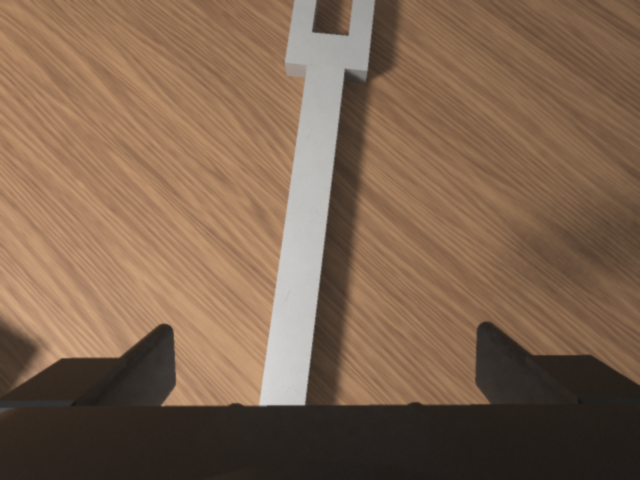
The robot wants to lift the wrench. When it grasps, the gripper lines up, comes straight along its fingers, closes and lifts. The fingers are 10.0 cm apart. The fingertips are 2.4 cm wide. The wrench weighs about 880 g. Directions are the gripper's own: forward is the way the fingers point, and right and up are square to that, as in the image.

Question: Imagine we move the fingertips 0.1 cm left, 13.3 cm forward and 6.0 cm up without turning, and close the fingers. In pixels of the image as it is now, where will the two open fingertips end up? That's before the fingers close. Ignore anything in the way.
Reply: [240, 181] and [404, 179]

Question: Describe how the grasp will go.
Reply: It's held firmly, and lifts cleanly.
